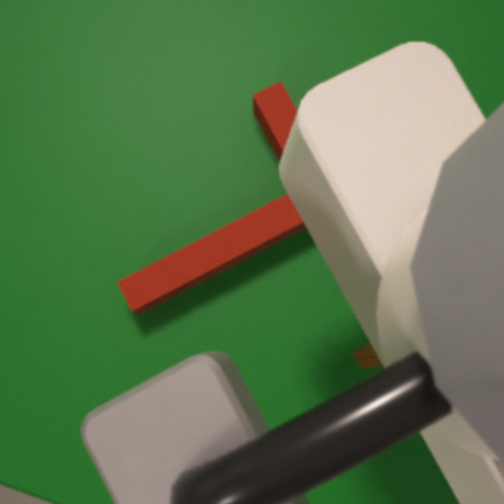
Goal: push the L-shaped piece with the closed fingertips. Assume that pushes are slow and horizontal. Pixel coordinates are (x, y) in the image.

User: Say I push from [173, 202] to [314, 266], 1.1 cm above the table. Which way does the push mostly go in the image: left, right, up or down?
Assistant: right

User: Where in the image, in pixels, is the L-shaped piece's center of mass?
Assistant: [250, 212]

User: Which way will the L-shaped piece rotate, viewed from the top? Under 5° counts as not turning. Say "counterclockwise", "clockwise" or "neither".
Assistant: counterclockwise
